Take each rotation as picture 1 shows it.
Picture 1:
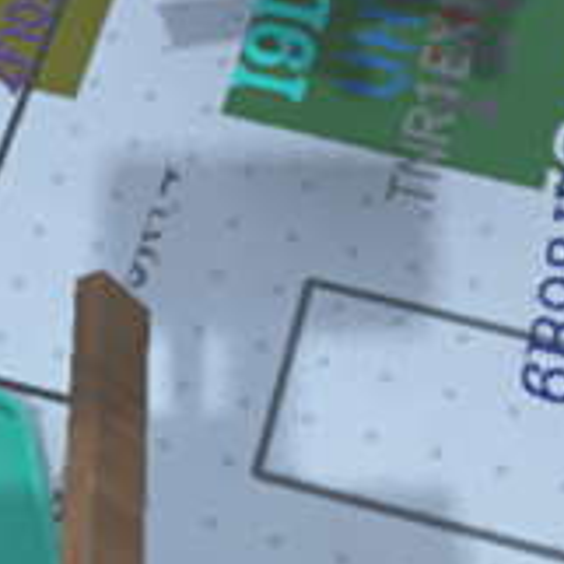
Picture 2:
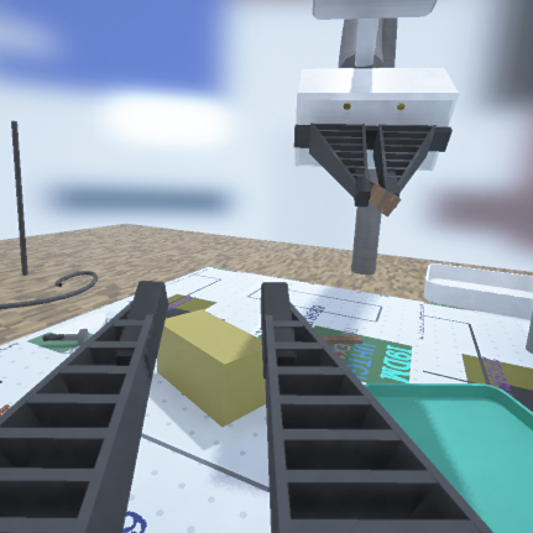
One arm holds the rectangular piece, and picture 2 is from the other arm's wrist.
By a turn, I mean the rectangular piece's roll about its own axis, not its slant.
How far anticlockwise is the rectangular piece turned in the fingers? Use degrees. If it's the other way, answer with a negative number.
+31
